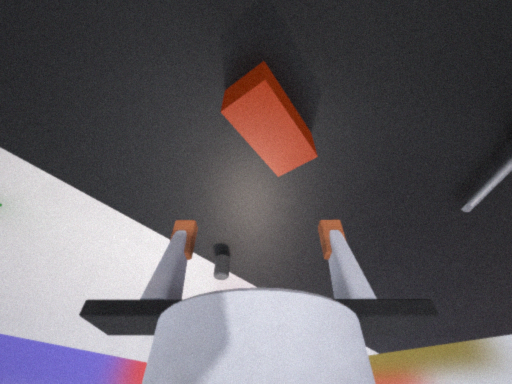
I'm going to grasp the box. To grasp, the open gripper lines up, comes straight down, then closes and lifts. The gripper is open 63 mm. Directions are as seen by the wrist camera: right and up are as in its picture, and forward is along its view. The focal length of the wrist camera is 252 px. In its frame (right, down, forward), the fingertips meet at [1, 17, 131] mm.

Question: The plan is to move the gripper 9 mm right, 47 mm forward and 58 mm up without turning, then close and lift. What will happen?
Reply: It's held firmly, and lifts cleanly.

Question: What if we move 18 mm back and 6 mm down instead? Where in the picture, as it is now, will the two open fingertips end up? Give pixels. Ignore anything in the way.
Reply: [187, 243] and [328, 243]

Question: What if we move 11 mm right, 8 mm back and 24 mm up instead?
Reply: [215, 176] and [344, 176]

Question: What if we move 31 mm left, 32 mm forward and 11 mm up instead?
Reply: [161, 200] and [258, 200]

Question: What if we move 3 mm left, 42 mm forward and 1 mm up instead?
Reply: [206, 215] and [298, 214]
